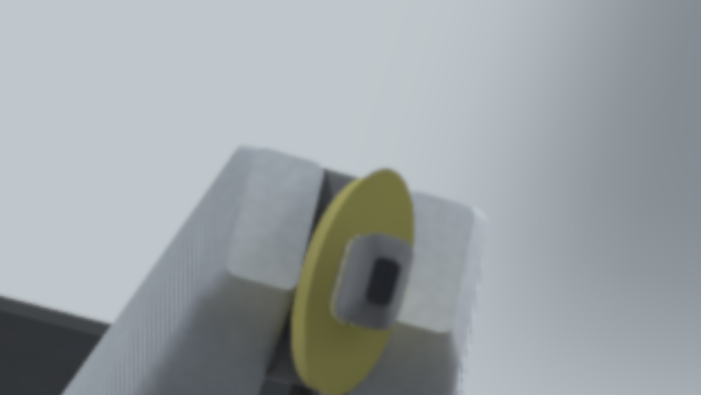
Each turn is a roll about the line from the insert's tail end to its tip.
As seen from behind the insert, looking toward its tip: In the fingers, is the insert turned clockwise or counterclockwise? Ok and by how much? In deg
0.0 deg
